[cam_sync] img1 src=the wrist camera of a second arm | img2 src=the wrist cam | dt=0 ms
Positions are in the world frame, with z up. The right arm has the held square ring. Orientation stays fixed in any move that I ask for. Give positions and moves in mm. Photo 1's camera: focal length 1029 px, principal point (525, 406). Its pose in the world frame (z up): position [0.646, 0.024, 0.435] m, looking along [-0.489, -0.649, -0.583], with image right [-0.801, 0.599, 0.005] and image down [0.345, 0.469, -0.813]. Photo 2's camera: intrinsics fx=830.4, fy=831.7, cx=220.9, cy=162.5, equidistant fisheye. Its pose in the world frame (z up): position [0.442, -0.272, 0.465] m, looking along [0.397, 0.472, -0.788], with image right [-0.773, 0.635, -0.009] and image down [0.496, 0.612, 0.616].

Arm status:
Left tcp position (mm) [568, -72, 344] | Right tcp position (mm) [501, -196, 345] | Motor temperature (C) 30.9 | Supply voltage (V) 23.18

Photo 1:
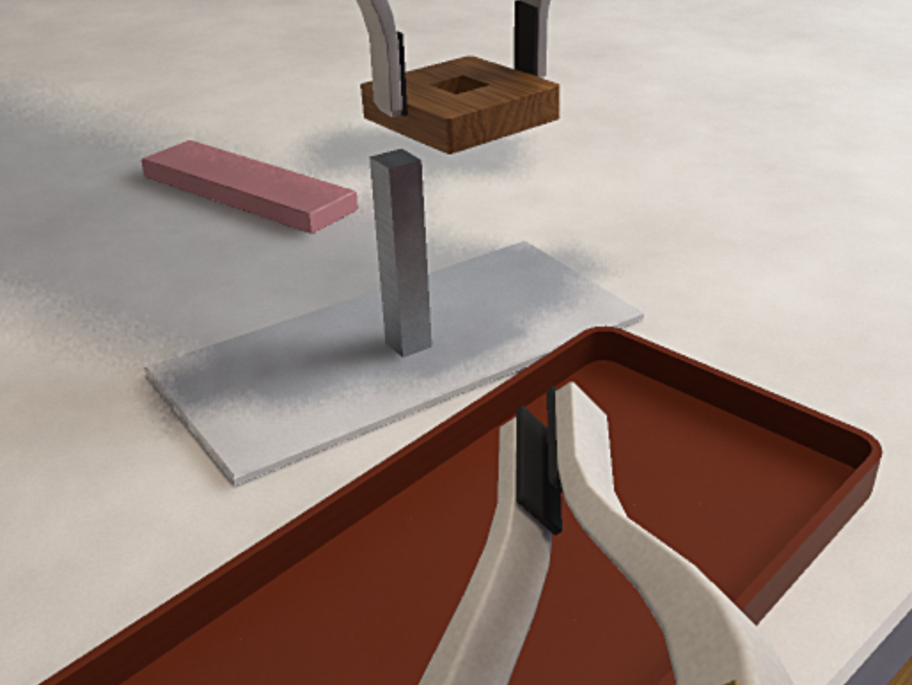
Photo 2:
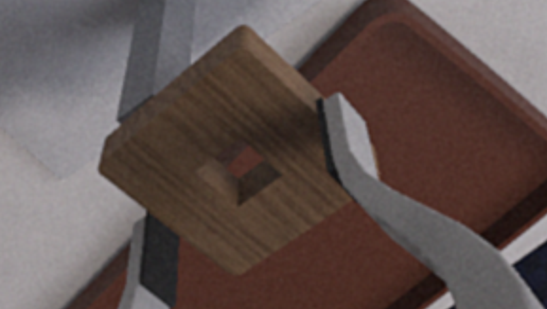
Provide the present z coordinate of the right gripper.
345
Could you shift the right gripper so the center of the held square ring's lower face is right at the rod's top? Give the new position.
[516, -206, 334]
